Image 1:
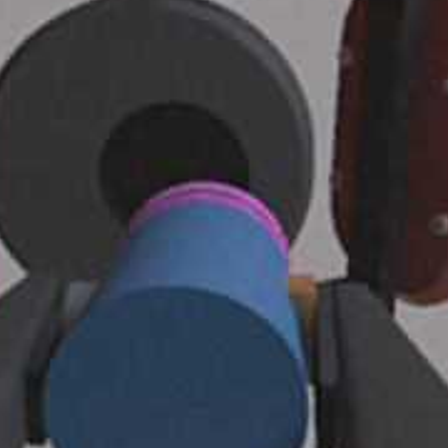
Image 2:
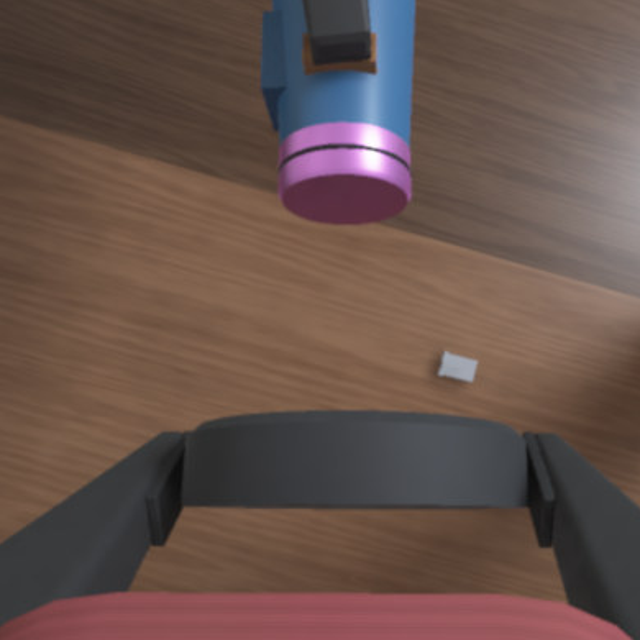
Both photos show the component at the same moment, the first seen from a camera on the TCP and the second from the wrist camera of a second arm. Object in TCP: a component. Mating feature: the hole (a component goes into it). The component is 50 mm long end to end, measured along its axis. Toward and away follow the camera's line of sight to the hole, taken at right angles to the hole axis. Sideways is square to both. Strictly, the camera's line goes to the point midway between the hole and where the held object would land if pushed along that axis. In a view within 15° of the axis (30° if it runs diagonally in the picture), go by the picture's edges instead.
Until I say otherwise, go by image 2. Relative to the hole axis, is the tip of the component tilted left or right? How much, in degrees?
Right, 2°
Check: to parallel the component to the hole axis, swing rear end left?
No
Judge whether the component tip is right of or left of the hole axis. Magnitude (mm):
Left, 2.3 mm
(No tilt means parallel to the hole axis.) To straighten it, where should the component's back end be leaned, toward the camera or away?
It should be leaned away from the camera.
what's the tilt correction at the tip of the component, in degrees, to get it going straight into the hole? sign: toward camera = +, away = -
+2°
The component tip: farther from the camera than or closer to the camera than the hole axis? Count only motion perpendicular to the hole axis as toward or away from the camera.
Closer
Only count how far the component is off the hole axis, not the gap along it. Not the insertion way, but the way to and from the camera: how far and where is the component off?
11.3 mm too close to the camera
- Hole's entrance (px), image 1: (174, 176)
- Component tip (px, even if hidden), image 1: (205, 261)
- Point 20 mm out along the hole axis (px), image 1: (160, 202)
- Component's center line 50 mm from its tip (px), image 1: (176, 409)
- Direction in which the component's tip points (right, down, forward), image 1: [0.02, -0.24, 0.97]
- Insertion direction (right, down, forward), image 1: [0.05, -0.21, 0.98]
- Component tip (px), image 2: (345, 201)
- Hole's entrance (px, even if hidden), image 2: (350, 429)
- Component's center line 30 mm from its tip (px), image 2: (344, 77)
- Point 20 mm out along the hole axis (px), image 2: (352, 337)
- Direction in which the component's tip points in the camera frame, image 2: [0.02, 0.97, -0.23]
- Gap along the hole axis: 47.1 mm
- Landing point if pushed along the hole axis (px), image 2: (339, 422)
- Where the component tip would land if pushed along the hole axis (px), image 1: (227, 185)
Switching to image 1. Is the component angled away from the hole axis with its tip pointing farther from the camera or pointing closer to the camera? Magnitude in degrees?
Closer, 1°
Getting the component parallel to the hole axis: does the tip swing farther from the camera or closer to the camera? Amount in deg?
Farther, 1°
